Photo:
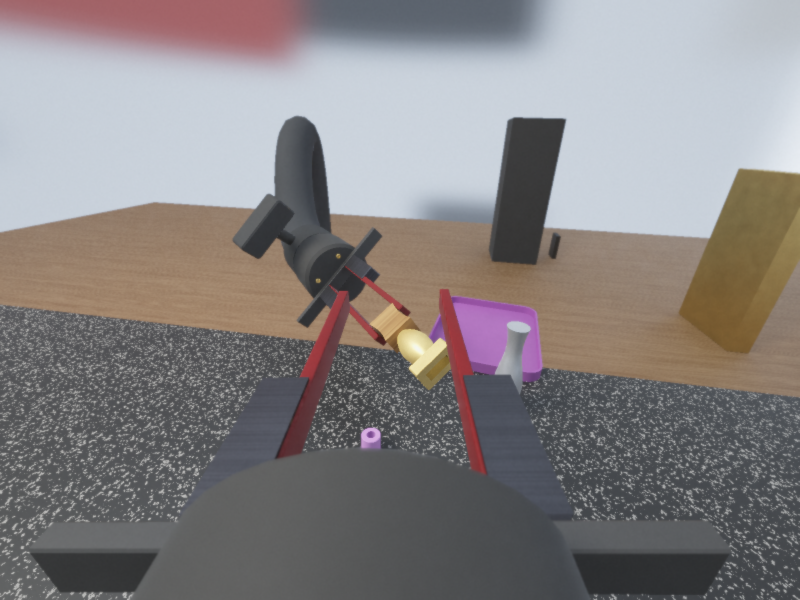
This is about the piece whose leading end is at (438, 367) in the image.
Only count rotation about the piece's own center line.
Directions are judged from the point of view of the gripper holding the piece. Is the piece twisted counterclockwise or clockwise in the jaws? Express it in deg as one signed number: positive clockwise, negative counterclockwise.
-10
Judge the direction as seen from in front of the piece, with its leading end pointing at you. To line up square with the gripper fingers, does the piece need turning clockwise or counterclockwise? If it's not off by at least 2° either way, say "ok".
Counterclockwise
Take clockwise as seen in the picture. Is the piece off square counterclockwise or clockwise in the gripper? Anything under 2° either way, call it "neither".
Clockwise
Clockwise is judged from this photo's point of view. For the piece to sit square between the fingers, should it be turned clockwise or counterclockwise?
Counterclockwise
